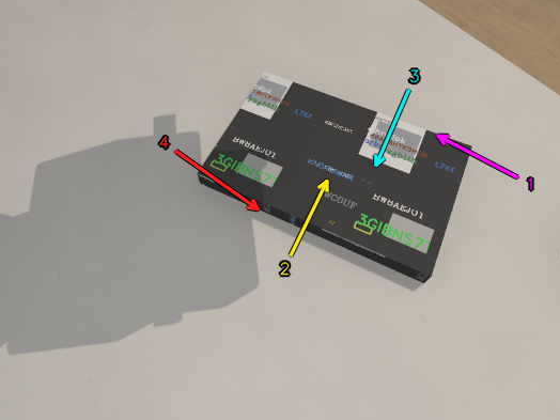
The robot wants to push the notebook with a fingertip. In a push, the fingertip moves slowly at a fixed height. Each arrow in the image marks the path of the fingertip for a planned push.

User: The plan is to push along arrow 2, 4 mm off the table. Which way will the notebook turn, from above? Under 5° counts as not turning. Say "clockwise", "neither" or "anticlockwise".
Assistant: neither

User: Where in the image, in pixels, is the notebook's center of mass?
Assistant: [334, 164]

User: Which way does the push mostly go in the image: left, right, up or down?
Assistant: up

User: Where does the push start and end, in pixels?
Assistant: From [290, 254] to [326, 181]
